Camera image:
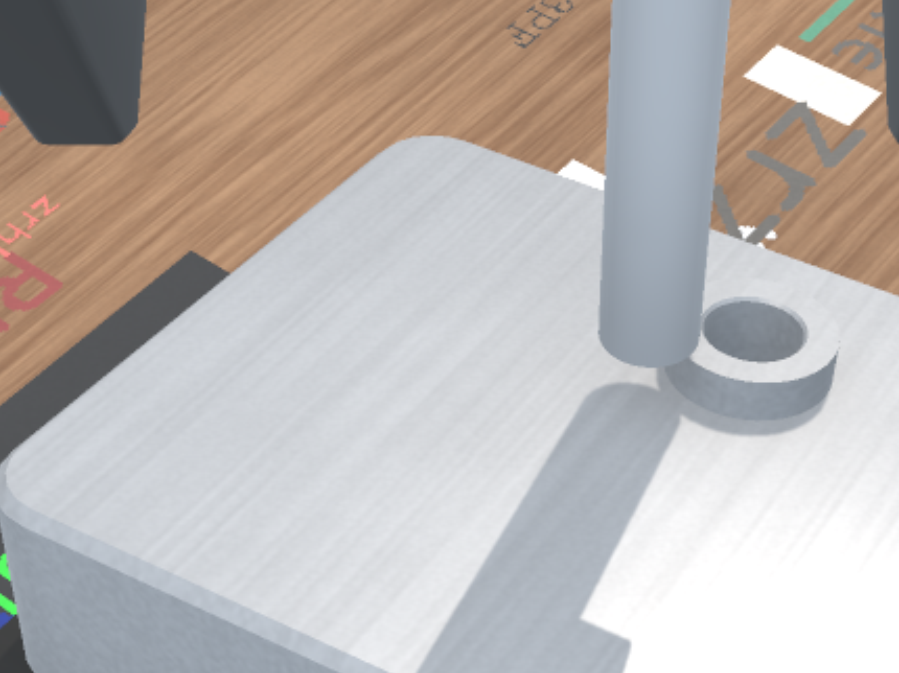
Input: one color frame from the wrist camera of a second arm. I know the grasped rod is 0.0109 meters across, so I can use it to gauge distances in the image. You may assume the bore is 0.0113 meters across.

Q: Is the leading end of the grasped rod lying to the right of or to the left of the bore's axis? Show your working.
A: Tip at (649, 333), bore at (754, 328)
Gap along the axis ≈ 2.5 mm
Pushed straight in, it lands at (647, 352)
Its miss has a component of 103.0 px to the left
Scale that way ≈ 9.14 px/mm
Offset = 103.0 / 9.14 = 11.3 mm
Answer: Left
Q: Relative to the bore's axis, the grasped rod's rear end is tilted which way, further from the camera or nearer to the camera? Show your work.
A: Tip at (649, 333)
30 mm back along its center line: (665, 94)
If it were straight, that would be at (676, 84)
The difference has a component of 10.9 px nearer to the camera
At about 5.31 px/mm, that's 10.9 / 5.31 = 2.1 mm
Its rear end leans asin(2.1 / 30) = 4° that way, so its tip points further from the camera
Answer: Nearer
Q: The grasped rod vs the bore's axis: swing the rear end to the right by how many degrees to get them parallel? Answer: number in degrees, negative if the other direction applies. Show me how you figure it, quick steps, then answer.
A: Tip at (649, 333)
30 mm back along its center line: (665, 94)
If it were straight, that would be at (676, 84)
The difference has a component of 9.1 px to the left
At about 10.38 px/mm, that's 9.1 / 10.38 = 0.9 mm
Its rear end leans asin(0.9 / 30) = 2° that way, so its tip points to the right
Answer: 2
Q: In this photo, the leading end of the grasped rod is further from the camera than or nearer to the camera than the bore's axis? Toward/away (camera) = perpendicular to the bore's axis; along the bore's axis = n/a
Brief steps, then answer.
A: Tip at (649, 333), bore at (754, 328)
Gap along the axis ≈ 2.5 mm
Pushed straight in, it lands at (647, 352)
Its miss has a component of 37.3 px nearer to the camera
Scale that way ≈ 5.5 px/mm
Offset = 37.3 / 5.5 = 6.8 mm
Answer: Nearer
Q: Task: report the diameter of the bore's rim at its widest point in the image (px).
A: 102 px
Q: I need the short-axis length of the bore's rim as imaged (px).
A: 60 px
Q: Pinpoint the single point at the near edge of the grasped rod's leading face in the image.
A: (643, 367)
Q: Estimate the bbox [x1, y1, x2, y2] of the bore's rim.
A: [703, 298, 804, 359]
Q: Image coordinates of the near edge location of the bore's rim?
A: (751, 359)
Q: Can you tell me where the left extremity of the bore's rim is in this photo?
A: (703, 322)
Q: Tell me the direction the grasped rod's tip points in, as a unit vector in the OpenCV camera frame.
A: [-0.04, 0.67, 0.74]
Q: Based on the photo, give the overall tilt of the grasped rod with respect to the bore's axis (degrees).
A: 4 deg
